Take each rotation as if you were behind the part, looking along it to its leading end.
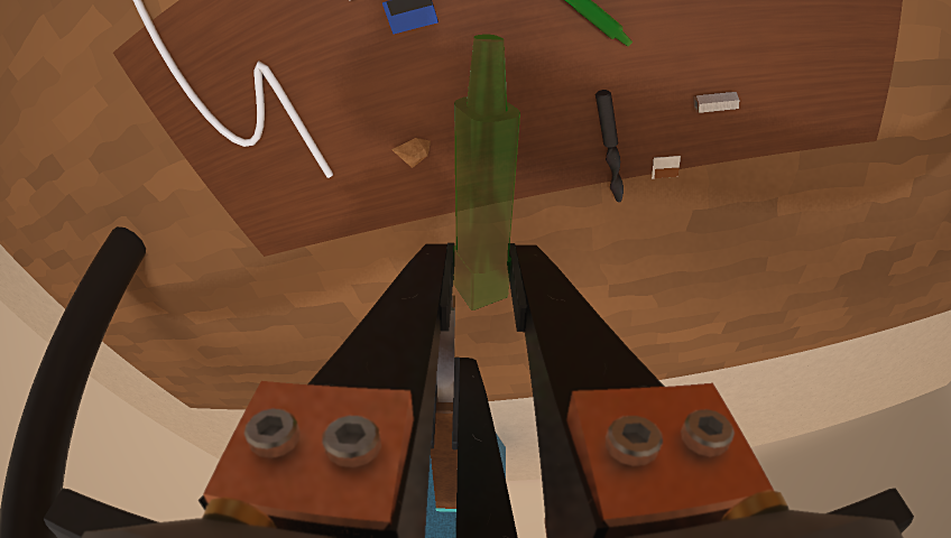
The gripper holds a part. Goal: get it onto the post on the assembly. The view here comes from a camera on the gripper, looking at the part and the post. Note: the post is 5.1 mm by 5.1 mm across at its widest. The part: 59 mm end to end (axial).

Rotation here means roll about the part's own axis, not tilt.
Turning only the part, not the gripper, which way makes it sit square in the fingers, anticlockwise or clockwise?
clockwise
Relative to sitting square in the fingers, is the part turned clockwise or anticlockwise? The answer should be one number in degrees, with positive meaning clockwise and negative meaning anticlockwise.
-28
